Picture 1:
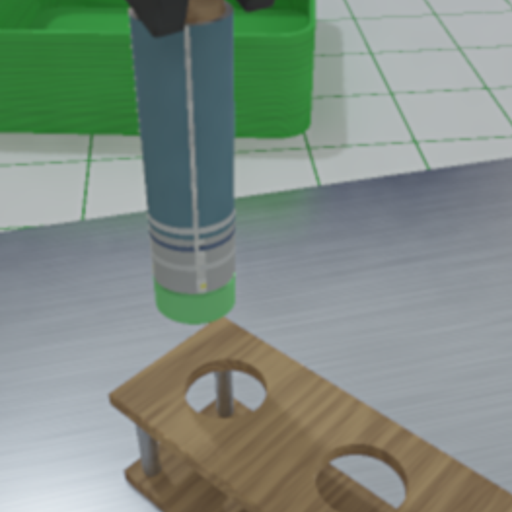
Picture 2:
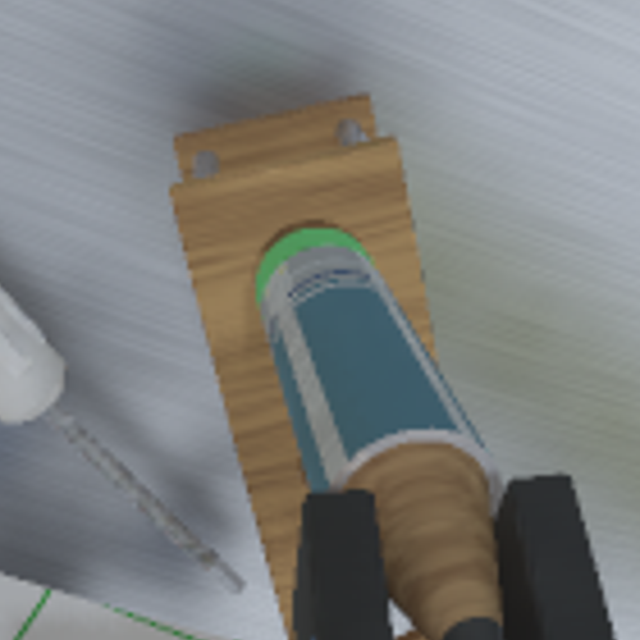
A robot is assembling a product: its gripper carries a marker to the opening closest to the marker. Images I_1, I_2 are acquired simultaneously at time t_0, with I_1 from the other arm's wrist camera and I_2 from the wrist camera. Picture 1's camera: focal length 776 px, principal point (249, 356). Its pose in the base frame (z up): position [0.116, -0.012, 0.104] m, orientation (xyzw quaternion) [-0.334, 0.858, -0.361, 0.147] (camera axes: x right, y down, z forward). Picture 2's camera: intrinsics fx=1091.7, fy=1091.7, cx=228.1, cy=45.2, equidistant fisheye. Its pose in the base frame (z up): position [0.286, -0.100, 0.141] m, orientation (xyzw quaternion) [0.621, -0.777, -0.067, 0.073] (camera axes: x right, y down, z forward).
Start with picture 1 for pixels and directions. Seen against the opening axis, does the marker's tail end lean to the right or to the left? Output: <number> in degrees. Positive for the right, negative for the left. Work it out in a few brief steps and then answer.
Leading end at (195, 303)
50 mm back along its center line: (184, 85)
If it were straight, that would be at (179, 92)
The difference has a component of 5.4 px to the right
At about 5.45 px/mm, that's 5.4 / 5.45 = 1.0 mm
Its tail end leans asin(1.0 / 50) = 1° that way, so its leading end points to the left
=> 1
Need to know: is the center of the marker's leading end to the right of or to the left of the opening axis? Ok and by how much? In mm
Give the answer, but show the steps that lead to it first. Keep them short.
Leading end at (195, 303), opening at (225, 387)
Gap along the axis ≈ 22.1 mm
Pushed straight in, it lands at (201, 371)
Its miss has a component of 23.5 px to the left
Scale that way ≈ 4.1 px/mm
Offset = 23.5 / 4.1 = 5.7 mm
=> Left, 5.7 mm
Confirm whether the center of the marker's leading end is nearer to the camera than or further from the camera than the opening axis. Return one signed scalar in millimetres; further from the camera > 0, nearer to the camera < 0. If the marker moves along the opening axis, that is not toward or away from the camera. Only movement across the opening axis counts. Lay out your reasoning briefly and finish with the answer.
Picture 1: leading end at (195, 303), opening at (225, 387)
Picture 2: leading end at (314, 282), opening at (311, 273)
Let g be the gap along the axis, d the offset away from picture 1's camera, and s the offset to the right in picture 1
s ≈ -5.7 mm
In picture 1 it looks 19.5 mm out along the axis: 0.69 g + 0.72 d + 0.02 s = 19.5
In picture 2 it looks 1.4 mm out along the axis: 0.41 g - 0.65 d + 0.64 s = 1.4
Solving: g = 22.0 mm, d = 6.1 mm
=> 6.1
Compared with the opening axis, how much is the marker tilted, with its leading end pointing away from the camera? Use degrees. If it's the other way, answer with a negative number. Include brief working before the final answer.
Leading end at (195, 303)
50 mm back along its center line: (184, 85)
If it were straight, that would be at (179, 92)
The difference has a component of 7.9 px further from the camera
At about 2.43 px/mm, that's 7.9 / 2.43 = 3.3 mm
Its tail end leans asin(3.3 / 50) = 4° that way, so its leading end points nearer to the camera
=> -4
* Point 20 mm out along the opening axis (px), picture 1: (222, 326)
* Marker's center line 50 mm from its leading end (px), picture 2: (385, 444)
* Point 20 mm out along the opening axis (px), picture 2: (324, 324)
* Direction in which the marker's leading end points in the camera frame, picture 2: [-0.08, -0.15, 0.99]
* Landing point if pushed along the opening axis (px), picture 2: (301, 230)
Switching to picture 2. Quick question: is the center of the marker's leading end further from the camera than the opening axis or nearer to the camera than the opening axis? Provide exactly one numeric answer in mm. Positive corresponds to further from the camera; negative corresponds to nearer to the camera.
-8.3
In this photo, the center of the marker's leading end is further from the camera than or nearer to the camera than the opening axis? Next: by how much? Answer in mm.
Nearer, 8.3 mm
